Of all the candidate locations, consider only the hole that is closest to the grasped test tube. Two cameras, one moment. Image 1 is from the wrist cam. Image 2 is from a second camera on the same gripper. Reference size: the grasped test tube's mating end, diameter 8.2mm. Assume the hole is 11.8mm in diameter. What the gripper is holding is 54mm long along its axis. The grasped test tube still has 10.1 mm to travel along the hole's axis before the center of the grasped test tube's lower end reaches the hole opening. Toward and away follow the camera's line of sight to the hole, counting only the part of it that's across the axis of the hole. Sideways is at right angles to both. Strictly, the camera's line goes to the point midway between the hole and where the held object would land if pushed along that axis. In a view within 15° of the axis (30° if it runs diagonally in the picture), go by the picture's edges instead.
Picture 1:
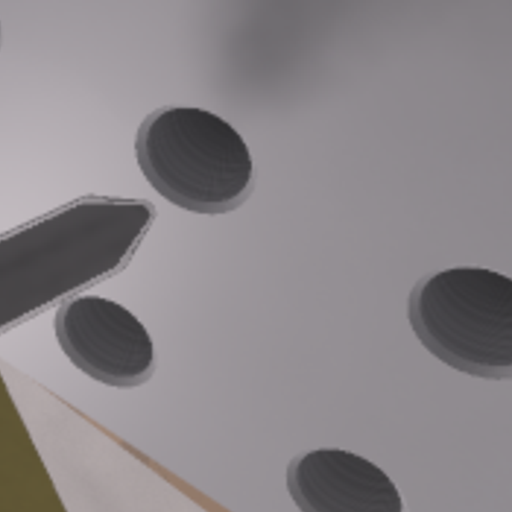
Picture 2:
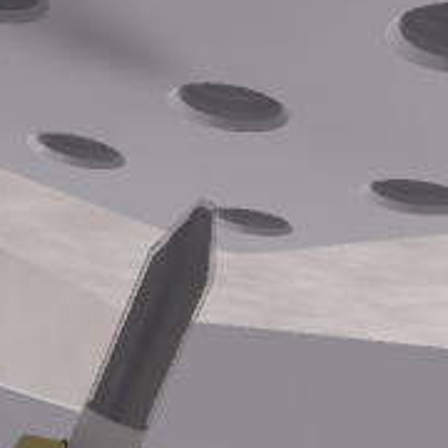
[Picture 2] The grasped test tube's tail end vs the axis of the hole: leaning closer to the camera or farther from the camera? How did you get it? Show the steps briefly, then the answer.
If it were straight, the grasped test tube would be seen about 74° from end-on
It's seen about 89° from end-on
Its tail end leans 89 - 74 = 15° farther from the camera, so its tip points closer to the camera
Final answer: Farther
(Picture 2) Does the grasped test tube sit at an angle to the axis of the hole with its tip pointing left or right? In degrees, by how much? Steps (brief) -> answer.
Tip at (209, 201)
20 mm back along its center line: (138, 364)
If it were straight, that would be at (172, 375)
The difference has a component of 35.4 px left
At about 8.65 px/mm, that's 35.4 / 8.65 = 4.1 mm
Its tail end leans asin(4.1 / 20) = 12° that way, so its tip points right
Final answer: Right, 12°
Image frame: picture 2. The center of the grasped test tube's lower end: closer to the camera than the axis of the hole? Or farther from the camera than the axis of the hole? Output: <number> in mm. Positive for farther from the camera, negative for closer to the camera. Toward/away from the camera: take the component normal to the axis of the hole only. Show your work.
Picture 2: tip at (209, 201), hole at (228, 108)
Picture 1: tip at (148, 210), hole at (194, 159)
Let g be the gap along the axis, d the offset away from picture 2's camera, and s the offset to the right in picture 2
s ≈ 0.1 mm
In picture 2 it looks 9.9 mm out along the axis: 0.94 g + 0.34 d = 9.9
In picture 1 it looks -0.7 mm across the axis (right is positive): -0.72 d + 0.7 s = -0.7
Solving: g = 10.1 mm, d = 1.1 mm
Final answer: 1.1
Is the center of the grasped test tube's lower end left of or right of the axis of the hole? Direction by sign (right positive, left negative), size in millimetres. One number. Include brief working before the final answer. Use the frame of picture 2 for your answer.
Tip at (209, 201), hole at (228, 108)
Gap along the axis ≈ 10.1 mm
Pushed straight in, it lands at (228, 112)
Its miss has a component of 0.9 px right
Scale that way ≈ 8.96 px/mm
Offset = 0.9 / 8.96 = 0.1 mm
Final answer: 0.1
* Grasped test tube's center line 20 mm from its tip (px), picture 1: (9, 279)
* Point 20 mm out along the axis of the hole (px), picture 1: (117, 263)
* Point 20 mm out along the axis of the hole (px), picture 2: (190, 285)
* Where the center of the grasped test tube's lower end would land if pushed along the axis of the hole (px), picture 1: (185, 160)
